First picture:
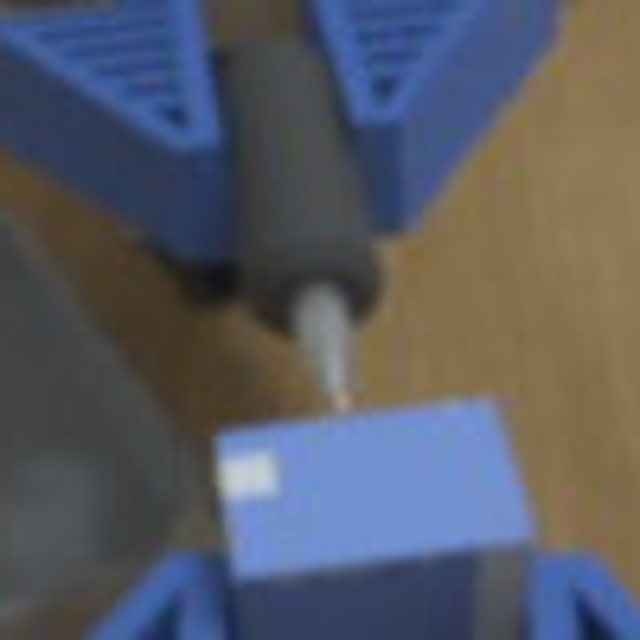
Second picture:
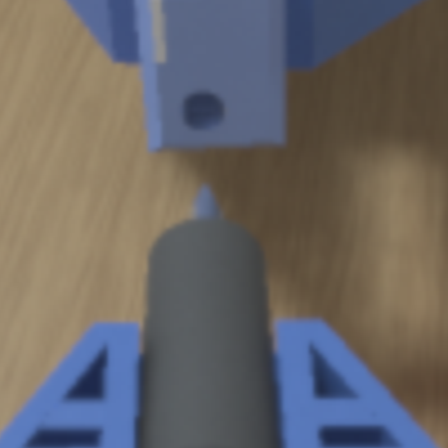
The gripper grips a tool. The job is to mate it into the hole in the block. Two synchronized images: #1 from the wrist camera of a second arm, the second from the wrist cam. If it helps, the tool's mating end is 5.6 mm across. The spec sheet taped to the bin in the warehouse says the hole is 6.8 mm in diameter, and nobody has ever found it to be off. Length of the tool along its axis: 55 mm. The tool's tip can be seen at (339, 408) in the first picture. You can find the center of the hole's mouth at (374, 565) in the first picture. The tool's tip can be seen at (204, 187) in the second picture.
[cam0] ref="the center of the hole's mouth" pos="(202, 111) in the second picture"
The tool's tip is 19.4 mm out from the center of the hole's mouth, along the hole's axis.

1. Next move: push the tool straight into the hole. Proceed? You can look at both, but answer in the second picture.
Yes. It's lined up and straight, so guide it straight in.
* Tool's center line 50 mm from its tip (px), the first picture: (275, 103)
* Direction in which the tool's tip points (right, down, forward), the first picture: [0.14, 0.71, -0.69]
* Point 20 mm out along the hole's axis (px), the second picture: (204, 187)
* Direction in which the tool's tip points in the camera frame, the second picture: [0.04, -0.56, 0.83]
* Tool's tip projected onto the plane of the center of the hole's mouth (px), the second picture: (203, 113)
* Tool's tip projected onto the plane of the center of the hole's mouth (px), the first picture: (373, 568)
